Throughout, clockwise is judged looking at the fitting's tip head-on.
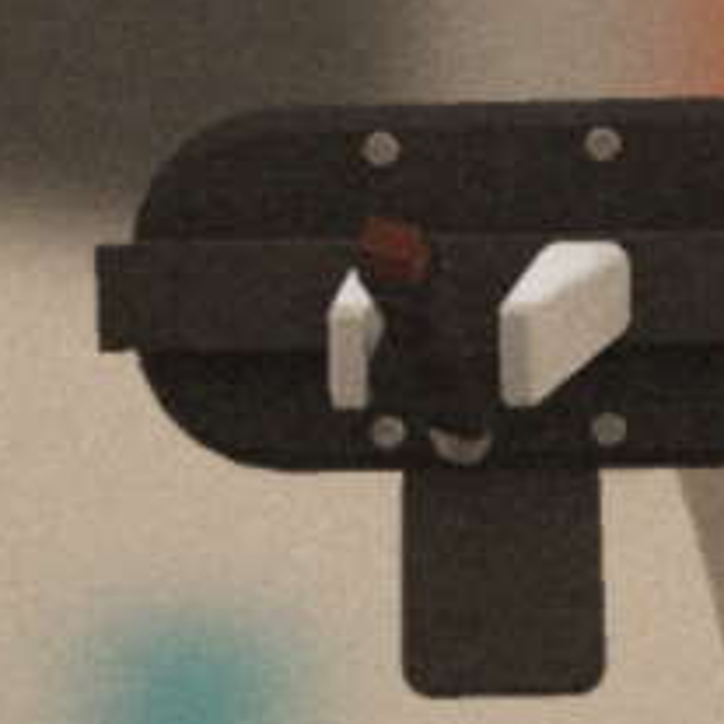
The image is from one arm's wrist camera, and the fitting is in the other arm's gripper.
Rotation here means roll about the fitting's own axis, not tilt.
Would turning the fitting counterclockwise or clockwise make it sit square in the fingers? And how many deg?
Counterclockwise, 18°
